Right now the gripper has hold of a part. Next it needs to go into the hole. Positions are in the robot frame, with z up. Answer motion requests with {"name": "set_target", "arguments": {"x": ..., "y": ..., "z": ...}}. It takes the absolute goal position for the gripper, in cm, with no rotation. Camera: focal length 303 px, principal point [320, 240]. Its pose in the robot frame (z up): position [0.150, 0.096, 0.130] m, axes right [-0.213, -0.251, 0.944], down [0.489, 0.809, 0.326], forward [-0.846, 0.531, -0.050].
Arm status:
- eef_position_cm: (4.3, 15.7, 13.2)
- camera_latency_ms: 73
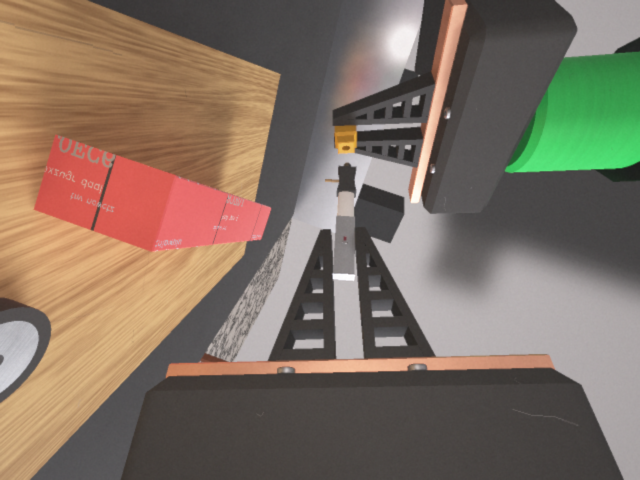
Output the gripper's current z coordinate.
13.2
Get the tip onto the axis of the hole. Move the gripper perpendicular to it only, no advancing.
{"name": "set_target", "arguments": {"x": 4.2, "y": 15.9, "z": 13.2}}
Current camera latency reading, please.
73 ms
